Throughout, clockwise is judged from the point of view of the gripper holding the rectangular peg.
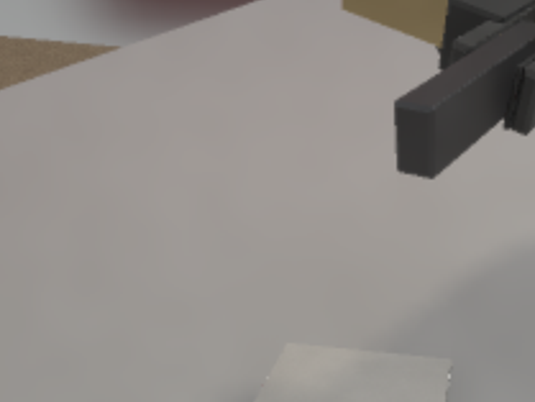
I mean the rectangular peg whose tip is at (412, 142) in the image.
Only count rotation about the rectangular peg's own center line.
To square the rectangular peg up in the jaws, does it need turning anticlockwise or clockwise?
Anticlockwise
